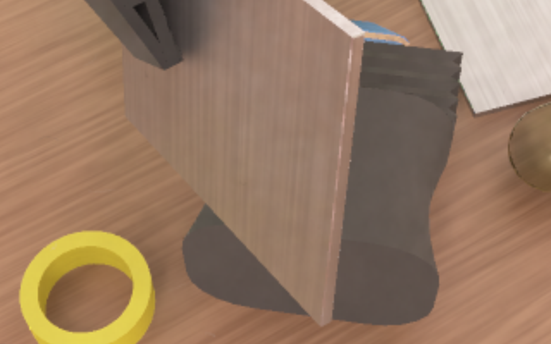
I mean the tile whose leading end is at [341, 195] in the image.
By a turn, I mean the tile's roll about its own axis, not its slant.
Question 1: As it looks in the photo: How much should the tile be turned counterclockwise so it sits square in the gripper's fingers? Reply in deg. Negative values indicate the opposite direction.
13

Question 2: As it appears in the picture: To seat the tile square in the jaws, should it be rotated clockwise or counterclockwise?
counterclockwise

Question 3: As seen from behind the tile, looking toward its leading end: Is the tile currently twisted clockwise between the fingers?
no
